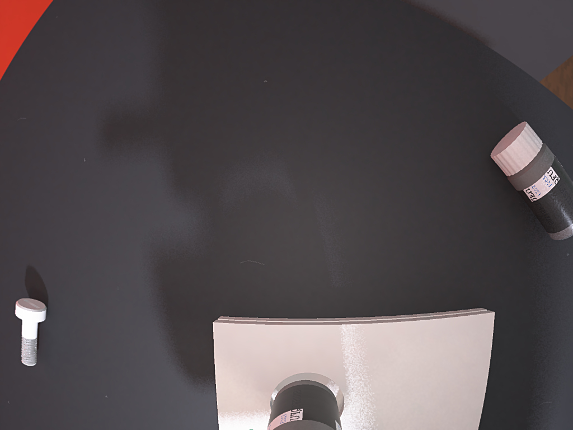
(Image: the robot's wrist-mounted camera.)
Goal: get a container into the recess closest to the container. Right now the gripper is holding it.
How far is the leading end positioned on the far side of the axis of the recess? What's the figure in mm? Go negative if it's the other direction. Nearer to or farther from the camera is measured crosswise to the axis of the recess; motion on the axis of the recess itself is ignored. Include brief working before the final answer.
Leading end at [305, 405], recess at [307, 405]
Gap along the axis ≈ 1.6 mm
Pushed straight in, it lands at [305, 404]
Its miss has a component of 1.0 px closer to the camera
Scale that way ≈ 2.0 px/mm
Offset = 1.0 / 2.0 = 0.5 mm
=> -0.5

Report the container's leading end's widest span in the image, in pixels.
54

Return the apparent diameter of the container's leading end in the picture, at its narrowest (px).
45

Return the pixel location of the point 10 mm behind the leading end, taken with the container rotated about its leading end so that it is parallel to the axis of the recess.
[304, 417]
